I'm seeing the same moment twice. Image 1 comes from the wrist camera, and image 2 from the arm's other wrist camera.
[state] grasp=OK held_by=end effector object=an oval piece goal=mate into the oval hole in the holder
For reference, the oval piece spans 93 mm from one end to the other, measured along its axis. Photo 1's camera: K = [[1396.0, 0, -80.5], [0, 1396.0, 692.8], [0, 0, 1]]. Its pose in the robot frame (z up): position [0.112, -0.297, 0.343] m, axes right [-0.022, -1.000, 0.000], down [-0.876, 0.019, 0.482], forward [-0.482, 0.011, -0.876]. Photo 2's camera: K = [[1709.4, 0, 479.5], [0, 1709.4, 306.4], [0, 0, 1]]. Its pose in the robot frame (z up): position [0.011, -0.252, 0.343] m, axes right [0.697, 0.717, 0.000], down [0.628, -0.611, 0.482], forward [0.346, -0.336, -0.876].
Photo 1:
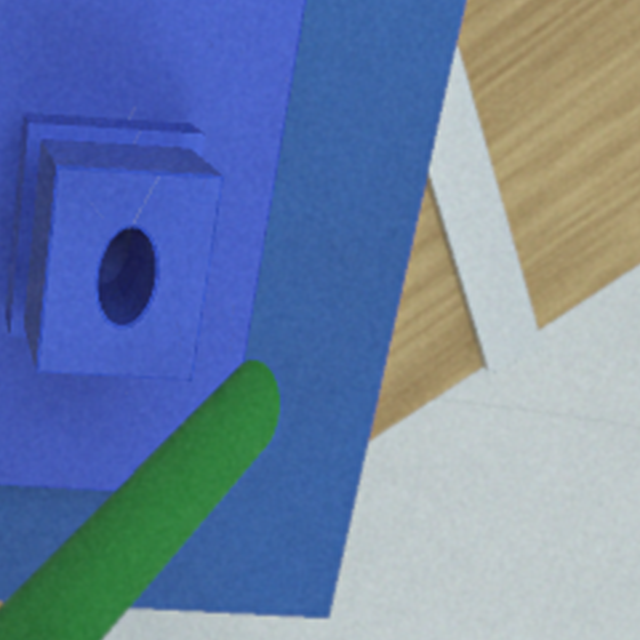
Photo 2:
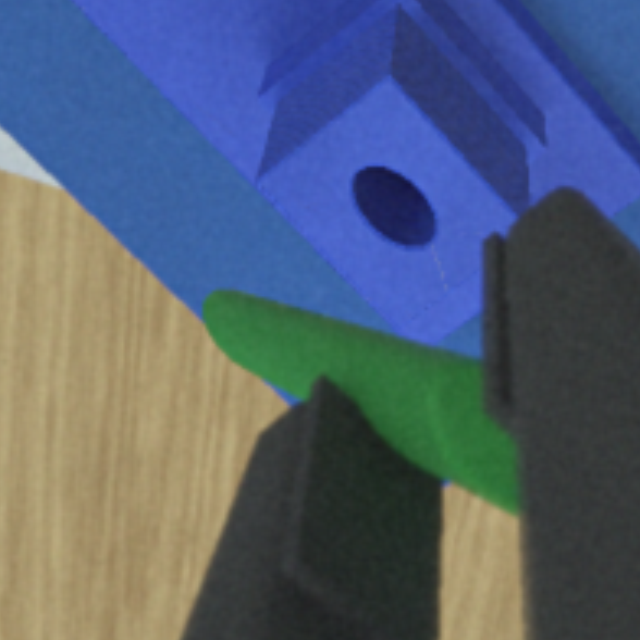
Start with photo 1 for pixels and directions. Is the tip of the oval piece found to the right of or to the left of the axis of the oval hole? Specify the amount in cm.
1.19 cm right

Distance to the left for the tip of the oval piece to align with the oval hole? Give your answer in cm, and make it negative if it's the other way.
+1.19

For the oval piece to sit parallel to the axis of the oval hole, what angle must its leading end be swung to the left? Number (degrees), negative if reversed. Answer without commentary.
+30

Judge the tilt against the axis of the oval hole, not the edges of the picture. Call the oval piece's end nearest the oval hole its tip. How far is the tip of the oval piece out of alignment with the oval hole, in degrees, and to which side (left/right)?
30 degrees, right

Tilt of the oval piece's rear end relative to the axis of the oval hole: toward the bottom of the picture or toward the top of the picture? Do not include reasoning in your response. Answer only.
Down

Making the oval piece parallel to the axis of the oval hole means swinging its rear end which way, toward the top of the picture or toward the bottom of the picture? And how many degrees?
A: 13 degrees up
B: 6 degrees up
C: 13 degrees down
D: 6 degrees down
B

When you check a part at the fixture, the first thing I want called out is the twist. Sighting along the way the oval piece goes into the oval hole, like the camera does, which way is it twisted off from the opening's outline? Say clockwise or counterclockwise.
counterclockwise

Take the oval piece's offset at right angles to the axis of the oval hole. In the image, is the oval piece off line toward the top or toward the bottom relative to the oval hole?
Toward the bottom

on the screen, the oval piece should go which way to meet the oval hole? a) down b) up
b
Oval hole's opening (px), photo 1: (127, 277)
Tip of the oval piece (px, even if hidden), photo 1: (252, 407)
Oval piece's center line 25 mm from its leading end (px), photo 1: (175, 491)
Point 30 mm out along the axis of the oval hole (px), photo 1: (160, 335)
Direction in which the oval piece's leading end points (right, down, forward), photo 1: [0.50, -0.50, 0.71]
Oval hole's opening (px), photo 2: (394, 208)
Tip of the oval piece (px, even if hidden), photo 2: (248, 332)
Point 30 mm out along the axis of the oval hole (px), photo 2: (382, 327)
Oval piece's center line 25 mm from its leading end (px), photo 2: (291, 350)
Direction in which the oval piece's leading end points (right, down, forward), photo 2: [-0.29, -0.05, 0.95]
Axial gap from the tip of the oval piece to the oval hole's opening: 2.85 cm
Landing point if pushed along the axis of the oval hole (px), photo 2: (275, 219)
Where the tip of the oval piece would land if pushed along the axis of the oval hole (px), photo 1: (209, 344)

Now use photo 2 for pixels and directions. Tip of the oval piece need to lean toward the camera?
Yes

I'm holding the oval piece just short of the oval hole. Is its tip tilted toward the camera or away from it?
Away from the camera.
